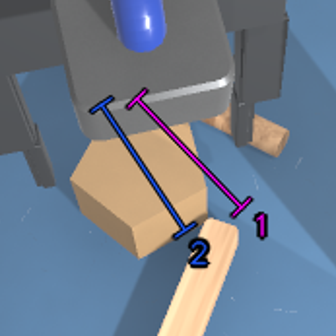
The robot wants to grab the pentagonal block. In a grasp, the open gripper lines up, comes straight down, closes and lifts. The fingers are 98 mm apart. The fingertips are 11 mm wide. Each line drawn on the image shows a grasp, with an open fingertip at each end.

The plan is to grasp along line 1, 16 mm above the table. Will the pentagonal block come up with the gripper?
No.
